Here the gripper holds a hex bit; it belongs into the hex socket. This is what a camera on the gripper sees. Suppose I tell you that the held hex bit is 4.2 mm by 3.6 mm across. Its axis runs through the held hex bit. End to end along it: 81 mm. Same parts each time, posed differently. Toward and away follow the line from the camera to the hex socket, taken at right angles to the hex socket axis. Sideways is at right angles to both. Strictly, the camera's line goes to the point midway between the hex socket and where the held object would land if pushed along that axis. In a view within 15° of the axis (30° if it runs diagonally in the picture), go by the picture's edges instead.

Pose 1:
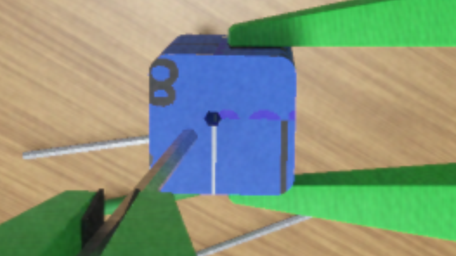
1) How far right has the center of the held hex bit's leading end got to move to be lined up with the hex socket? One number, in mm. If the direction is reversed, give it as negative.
+3
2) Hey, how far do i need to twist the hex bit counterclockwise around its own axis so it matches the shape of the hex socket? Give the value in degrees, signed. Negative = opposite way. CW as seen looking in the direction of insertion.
-8.2
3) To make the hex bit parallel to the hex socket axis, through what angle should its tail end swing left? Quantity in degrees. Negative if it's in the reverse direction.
-5.4
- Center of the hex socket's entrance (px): [212, 118]
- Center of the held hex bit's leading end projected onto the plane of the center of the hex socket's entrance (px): [200, 108]
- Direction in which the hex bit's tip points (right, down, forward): [0.12, -0.17, 0.98]

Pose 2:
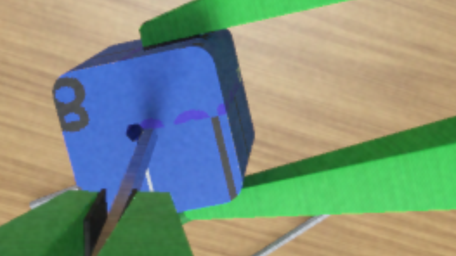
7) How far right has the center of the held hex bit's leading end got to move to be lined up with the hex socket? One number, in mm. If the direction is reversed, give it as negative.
-4
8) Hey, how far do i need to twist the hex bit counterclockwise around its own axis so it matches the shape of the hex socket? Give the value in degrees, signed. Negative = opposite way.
+13.5
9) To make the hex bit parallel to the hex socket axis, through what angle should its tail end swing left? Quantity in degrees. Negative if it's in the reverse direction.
+6.3
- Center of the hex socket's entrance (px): [135, 132]
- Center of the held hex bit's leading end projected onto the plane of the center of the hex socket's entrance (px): [151, 133]
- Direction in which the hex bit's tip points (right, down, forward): [-0.04, -0.17, 0.99]

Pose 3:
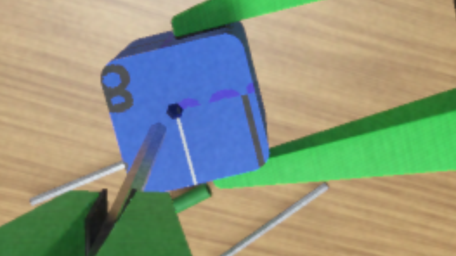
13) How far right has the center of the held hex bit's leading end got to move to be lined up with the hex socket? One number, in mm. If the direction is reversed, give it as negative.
+1
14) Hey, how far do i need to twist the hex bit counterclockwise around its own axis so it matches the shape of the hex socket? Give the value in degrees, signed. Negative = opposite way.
-7.0
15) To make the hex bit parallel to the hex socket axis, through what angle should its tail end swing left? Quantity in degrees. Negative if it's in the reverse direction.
-0.2
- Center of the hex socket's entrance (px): [174, 111]
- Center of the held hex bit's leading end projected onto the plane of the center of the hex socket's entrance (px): [171, 103]
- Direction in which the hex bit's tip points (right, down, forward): [0.00, -0.19, 0.98]

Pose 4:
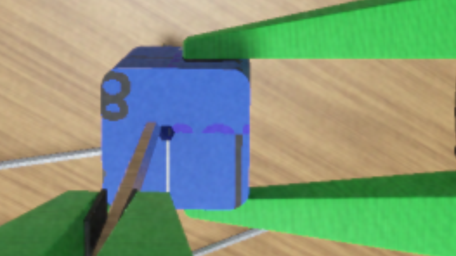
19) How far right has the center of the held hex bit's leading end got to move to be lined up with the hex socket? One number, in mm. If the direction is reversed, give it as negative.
0
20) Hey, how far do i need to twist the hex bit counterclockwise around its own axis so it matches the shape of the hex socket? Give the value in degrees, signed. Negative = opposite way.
0.0
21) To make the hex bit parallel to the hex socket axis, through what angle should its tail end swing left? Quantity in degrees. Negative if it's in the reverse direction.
+1.2
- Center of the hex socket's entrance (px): [166, 132]
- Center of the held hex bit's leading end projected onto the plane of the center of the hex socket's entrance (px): [163, 105]
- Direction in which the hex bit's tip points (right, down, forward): [-0.02, -0.20, 0.98]

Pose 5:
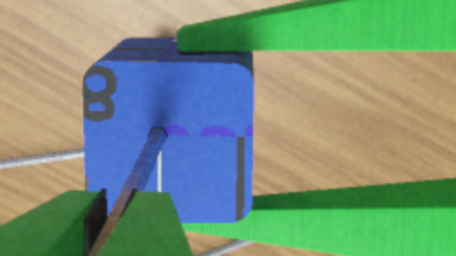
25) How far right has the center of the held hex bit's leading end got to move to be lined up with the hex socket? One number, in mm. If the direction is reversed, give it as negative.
0
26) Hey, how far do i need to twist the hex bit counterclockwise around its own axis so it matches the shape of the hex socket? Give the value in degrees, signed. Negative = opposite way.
0.0
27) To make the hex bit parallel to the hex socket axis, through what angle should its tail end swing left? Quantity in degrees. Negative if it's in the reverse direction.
0.0
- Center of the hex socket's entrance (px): [157, 135]
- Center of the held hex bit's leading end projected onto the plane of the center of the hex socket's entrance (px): [157, 135]
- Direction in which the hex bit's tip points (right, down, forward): [0.00, -0.17, 0.99]

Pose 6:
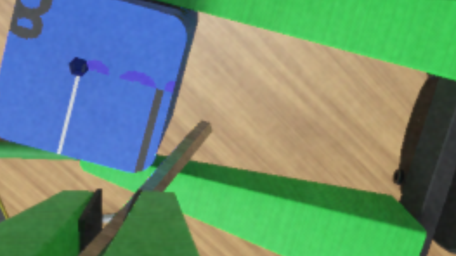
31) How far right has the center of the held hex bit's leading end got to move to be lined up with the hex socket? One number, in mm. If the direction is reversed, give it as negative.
-28
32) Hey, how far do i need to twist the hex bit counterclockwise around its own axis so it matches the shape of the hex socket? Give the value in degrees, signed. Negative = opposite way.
-0.4
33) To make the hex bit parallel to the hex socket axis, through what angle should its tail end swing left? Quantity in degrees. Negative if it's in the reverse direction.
-10.4
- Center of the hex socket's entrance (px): [78, 67]
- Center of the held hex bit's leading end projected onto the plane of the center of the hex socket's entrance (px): [204, 127]
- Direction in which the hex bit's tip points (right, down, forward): [0.18, -0.21, 0.96]

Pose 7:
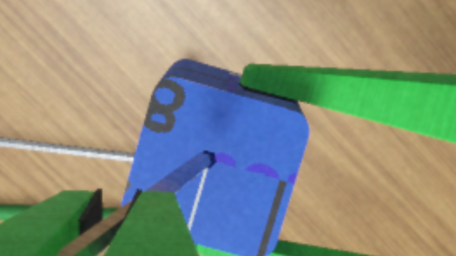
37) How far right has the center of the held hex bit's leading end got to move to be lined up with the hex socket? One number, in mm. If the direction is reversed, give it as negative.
+1
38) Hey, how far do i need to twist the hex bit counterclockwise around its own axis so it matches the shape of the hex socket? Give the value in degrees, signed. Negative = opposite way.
-2.3
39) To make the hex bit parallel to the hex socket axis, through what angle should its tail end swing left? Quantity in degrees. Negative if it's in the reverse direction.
-10.9
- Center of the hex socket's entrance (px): [207, 159]
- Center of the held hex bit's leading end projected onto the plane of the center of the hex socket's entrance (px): [204, 152]
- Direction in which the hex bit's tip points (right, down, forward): [0.17, -0.06, 0.98]

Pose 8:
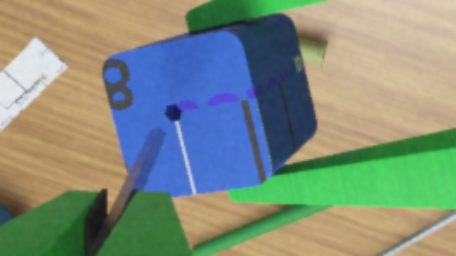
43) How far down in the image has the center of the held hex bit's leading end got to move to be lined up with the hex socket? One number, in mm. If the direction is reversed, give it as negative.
-3
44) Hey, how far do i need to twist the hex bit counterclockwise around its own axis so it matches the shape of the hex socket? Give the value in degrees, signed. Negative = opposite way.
+0.9
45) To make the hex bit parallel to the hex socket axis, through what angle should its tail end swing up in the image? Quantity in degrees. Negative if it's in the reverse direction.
+9.3
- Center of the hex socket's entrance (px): [173, 113]
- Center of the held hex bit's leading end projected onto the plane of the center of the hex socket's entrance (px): [180, 123]
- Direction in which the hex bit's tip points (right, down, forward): [0.00, -0.17, 0.99]
